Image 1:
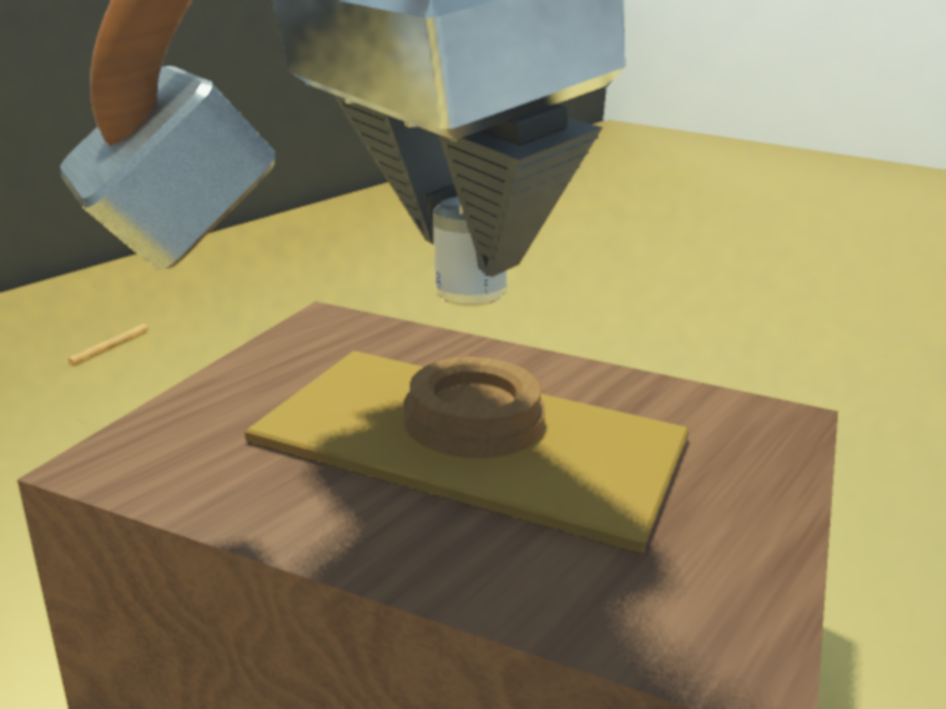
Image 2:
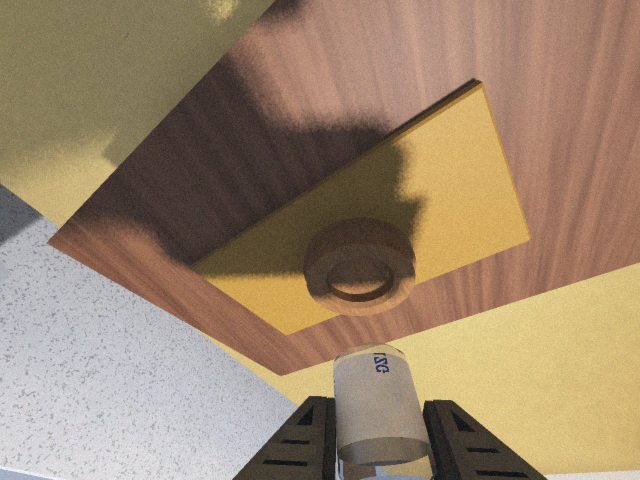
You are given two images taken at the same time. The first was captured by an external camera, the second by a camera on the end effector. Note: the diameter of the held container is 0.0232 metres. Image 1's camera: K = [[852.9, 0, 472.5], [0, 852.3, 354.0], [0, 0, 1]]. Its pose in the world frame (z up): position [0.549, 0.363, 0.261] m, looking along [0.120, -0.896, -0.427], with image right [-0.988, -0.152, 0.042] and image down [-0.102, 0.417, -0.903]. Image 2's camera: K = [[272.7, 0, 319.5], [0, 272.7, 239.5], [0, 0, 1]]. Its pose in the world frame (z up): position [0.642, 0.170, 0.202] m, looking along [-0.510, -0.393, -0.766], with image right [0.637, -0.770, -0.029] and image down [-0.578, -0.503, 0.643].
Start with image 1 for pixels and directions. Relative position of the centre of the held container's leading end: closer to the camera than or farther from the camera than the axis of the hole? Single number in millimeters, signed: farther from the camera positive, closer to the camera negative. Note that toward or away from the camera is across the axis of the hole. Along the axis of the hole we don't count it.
-2.3

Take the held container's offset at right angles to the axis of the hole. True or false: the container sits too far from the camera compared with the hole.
False

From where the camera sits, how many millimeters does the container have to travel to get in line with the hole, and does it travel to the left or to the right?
2.8 mm, to the right

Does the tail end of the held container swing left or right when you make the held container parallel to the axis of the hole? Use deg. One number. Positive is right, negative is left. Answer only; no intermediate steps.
3

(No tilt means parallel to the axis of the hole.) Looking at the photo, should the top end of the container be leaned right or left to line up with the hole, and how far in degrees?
Right, 3°
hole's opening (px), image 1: (475, 384)
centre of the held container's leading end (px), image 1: (471, 296)
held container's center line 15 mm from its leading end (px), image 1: (470, 252)
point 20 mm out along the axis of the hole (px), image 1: (478, 332)
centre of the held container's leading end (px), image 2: (368, 358)
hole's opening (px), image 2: (360, 284)
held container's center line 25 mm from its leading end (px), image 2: (384, 455)
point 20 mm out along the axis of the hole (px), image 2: (364, 326)
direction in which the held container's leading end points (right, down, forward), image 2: [-0.01, -0.61, 0.79]
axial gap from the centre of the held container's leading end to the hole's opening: 33.8 mm
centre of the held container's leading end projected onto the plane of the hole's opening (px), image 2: (359, 279)
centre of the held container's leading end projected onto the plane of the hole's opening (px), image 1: (467, 387)

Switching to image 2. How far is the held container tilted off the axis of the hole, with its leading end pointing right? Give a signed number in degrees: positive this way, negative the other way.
-3

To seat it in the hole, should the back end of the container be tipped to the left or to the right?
left
